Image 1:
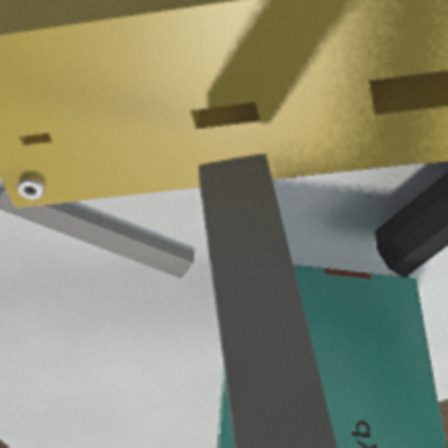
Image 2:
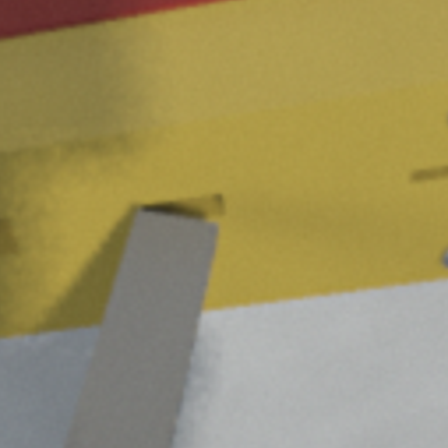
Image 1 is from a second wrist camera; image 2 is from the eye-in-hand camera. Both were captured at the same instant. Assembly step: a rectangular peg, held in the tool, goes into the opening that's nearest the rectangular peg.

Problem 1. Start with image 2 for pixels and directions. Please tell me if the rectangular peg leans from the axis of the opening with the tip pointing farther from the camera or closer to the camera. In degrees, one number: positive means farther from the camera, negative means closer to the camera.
7
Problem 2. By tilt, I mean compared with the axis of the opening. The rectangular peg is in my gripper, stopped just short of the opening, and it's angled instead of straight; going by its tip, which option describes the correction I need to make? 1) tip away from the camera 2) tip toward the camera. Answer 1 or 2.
2
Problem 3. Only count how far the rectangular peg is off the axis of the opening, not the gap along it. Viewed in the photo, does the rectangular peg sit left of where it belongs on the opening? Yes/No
Yes
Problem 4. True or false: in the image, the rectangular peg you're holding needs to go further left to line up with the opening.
False
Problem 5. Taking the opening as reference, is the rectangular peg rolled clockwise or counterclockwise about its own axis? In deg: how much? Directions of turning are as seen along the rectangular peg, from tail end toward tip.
12° clockwise
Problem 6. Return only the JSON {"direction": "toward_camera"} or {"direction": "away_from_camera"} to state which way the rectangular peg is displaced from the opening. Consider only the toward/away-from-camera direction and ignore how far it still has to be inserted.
{"direction": "toward_camera"}
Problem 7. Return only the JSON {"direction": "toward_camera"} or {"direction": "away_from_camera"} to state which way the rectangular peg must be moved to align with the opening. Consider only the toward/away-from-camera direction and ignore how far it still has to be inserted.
{"direction": "away_from_camera"}
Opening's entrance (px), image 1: (225, 115)
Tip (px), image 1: (231, 163)
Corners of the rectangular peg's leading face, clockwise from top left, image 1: (201, 163), (260, 153), (260, 163), (202, 174)
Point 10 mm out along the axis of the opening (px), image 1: (219, 168)
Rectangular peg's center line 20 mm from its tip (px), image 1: (257, 300)
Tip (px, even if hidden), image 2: (178, 225)
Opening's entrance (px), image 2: (183, 210)
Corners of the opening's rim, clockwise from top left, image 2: (141, 205), (222, 193), (225, 215), (146, 227)
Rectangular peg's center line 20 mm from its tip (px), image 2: (149, 330)
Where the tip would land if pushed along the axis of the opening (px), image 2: (174, 192)
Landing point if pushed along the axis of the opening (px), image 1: (234, 131)
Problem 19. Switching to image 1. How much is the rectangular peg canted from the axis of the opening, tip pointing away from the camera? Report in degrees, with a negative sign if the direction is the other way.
-4
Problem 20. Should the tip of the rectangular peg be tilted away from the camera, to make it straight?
Yes
